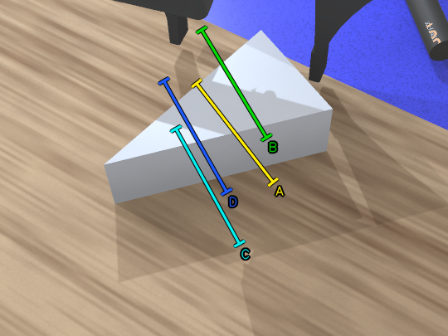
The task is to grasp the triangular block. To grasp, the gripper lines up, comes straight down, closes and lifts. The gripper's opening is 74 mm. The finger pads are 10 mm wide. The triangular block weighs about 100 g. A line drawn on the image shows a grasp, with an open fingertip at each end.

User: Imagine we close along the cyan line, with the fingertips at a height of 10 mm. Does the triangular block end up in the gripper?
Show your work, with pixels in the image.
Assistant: Open fingertips: (175, 128) and (239, 243)
Way in: clear.
The fingers overlap it by 24 mm from their tips.
Width at the pads: 27 mm
Once gripped, the pads press on it about 15° from head-on.
Weight: about 100 g
Center of mass: (235, 120), 27 mm horizontally from the middle of where it's gripped
The pads can hold that.
Answer: Yes.
